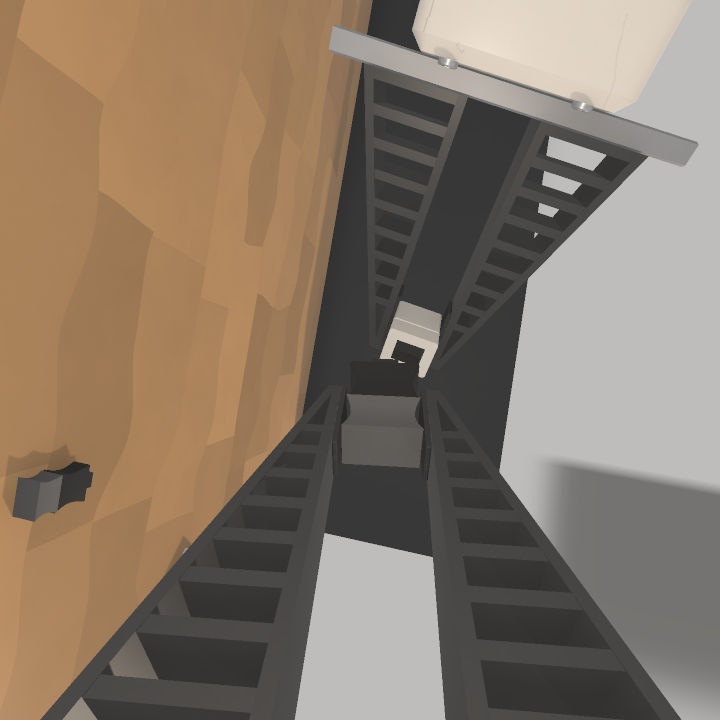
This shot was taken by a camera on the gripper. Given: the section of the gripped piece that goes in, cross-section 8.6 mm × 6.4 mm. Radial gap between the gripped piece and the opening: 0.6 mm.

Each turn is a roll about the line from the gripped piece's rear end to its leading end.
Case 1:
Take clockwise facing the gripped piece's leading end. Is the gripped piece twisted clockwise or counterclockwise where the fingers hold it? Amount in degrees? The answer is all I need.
0°
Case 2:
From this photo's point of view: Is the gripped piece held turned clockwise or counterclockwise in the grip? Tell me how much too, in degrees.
0°
